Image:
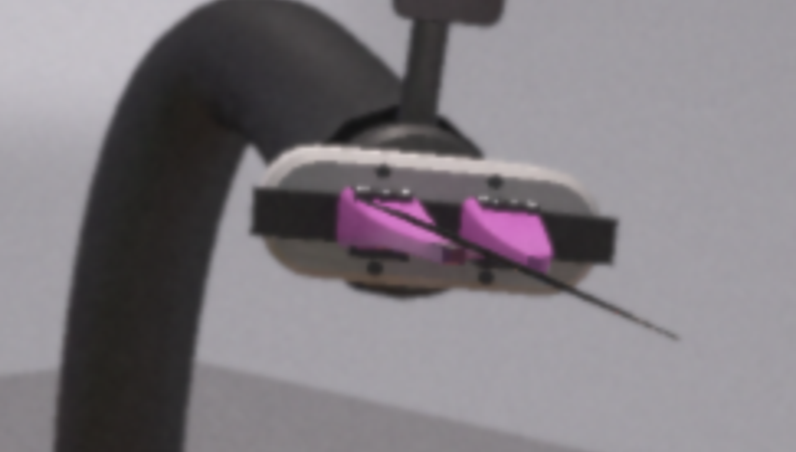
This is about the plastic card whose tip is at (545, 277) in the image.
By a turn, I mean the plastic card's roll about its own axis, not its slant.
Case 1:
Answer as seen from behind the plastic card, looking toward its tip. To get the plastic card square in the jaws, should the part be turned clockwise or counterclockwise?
clockwise
